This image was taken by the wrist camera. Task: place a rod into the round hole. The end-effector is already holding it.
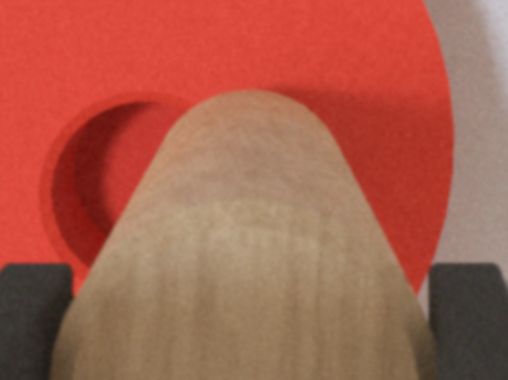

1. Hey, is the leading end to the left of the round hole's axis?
no
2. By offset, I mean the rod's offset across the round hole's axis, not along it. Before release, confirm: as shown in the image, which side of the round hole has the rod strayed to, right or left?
Right
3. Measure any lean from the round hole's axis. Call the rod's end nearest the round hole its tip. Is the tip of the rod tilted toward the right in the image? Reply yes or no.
no
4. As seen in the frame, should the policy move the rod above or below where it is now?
Below
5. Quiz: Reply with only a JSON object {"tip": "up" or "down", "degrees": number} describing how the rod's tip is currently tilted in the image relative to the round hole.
{"tip": "down", "degrees": 2}
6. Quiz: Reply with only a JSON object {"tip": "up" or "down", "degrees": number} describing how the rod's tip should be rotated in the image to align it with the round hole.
{"tip": "up", "degrees": 2}
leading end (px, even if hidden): (249, 184)
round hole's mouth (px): (145, 197)
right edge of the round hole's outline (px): (241, 197)
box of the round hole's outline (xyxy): [49, 102, 241, 290]
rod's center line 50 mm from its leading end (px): (248, 231)
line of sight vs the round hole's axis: 12°
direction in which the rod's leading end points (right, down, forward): [-0.06, -0.10, 0.99]
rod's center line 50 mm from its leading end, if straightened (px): (235, 246)
